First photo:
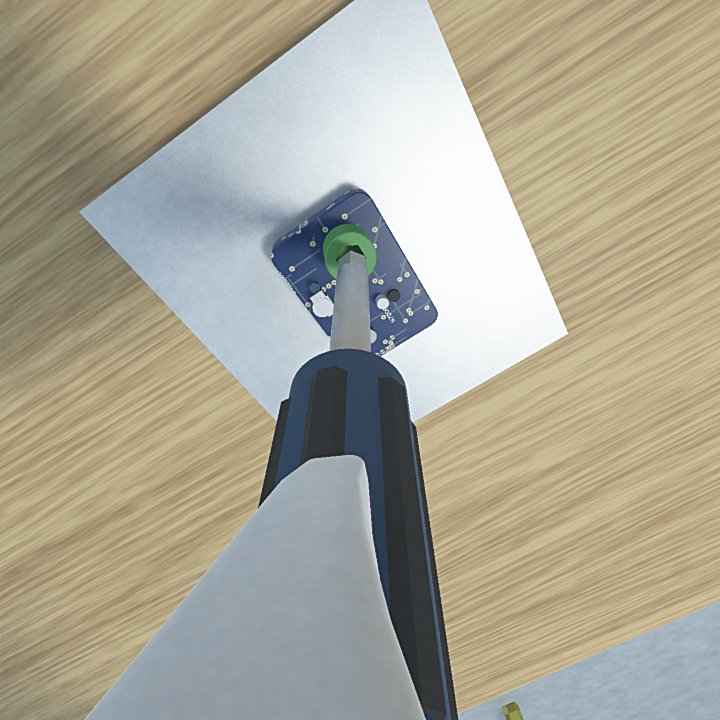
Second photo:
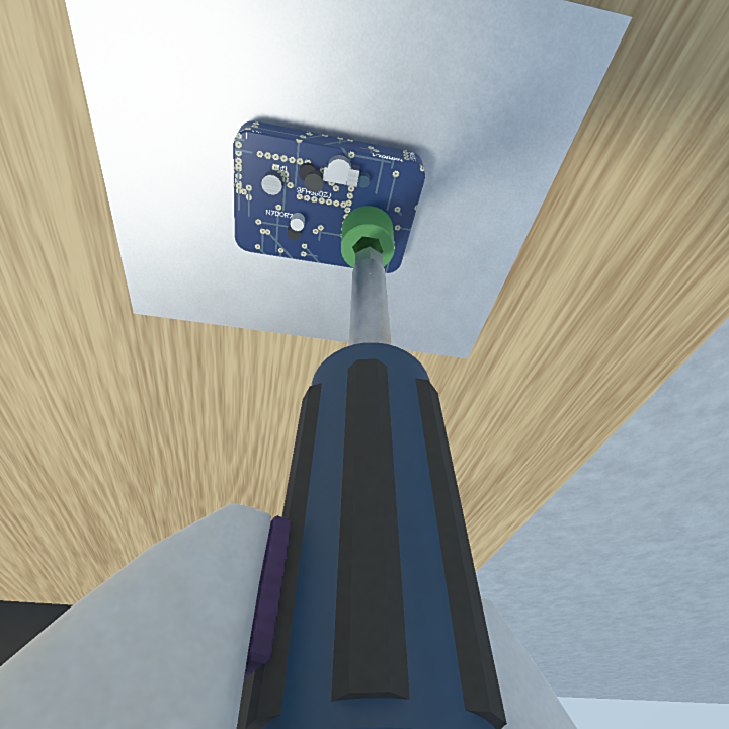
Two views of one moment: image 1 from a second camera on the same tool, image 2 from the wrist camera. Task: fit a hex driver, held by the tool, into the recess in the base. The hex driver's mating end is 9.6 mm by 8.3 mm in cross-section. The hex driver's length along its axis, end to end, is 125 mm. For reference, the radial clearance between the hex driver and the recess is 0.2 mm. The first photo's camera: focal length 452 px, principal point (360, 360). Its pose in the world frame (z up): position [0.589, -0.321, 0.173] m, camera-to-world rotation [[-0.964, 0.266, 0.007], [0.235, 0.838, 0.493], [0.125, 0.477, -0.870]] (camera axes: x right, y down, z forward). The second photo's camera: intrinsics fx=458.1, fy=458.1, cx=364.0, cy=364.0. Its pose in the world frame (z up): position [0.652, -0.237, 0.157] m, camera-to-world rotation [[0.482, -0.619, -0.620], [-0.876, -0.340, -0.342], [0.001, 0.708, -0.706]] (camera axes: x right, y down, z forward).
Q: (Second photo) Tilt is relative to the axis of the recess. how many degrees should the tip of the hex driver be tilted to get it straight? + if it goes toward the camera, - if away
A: +10°
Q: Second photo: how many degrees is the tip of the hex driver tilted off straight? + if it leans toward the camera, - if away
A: -10°
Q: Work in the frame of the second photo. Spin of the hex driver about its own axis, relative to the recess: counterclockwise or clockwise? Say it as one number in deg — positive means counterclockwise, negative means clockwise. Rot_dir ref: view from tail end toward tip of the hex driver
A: -23
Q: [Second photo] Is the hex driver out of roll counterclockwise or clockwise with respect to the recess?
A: Clockwise
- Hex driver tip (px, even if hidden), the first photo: (352, 264)
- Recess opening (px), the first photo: (351, 258)
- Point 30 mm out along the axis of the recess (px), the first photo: (362, 289)
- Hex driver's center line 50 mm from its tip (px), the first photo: (350, 352)
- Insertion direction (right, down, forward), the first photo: [-0.13, -0.48, 0.87]
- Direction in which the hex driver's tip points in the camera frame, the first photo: [0.00, -0.58, 0.82]
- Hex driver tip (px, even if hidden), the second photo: (368, 260)
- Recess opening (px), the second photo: (367, 249)
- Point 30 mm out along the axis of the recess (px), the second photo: (368, 307)
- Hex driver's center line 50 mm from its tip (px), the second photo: (370, 349)
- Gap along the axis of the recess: 6.5 mm
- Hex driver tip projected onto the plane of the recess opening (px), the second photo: (368, 249)
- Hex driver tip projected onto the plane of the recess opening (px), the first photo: (350, 258)
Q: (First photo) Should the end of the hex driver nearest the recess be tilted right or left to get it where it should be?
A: left
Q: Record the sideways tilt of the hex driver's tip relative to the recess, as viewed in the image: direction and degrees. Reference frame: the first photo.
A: Right, 9°
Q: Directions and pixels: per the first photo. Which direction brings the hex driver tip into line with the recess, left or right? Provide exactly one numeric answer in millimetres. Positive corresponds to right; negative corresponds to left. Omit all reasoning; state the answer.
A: 0.1
